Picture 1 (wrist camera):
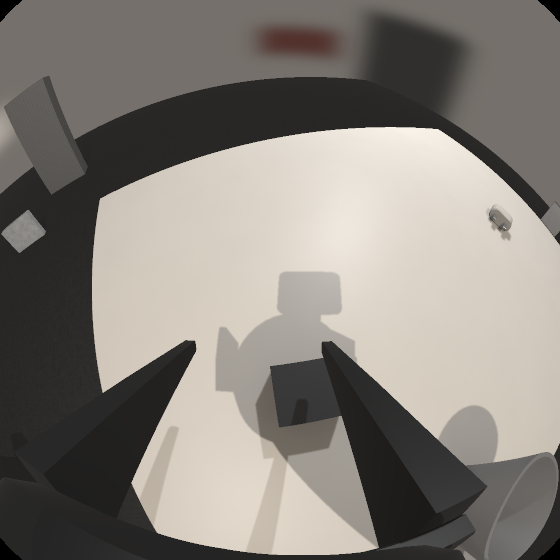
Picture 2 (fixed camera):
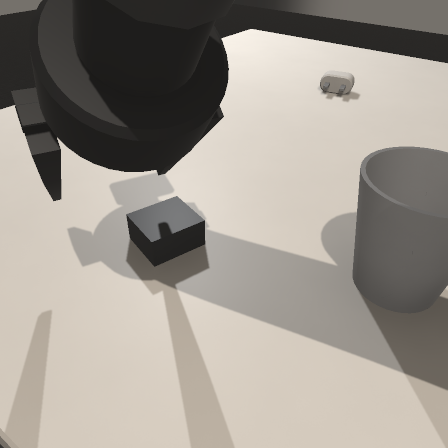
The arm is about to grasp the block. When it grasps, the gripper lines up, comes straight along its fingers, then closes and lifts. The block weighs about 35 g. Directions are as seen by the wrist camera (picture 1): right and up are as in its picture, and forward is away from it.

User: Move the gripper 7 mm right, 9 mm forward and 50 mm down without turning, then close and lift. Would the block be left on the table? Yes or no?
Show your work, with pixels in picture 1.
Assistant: Open fingertips: (218, 414) and (326, 414)
Their height above the table: 15 mm
Way in: a finger hits the block at (329, 417).
Answer: Yes
